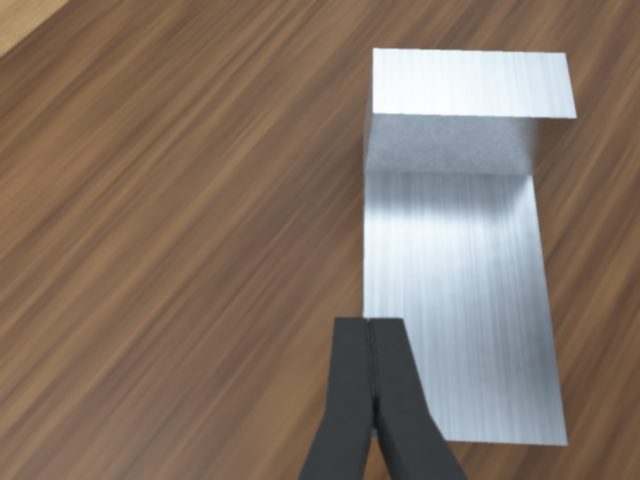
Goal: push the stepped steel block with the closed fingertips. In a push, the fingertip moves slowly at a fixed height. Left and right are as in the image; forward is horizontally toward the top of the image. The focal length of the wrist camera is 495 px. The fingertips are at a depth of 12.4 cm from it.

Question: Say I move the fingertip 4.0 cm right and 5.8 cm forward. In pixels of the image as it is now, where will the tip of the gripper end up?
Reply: [497, 134]

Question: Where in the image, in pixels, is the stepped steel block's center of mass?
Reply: [452, 207]

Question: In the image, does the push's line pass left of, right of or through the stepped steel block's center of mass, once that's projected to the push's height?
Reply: Through it

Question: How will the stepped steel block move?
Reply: It slides along with almost no turn.
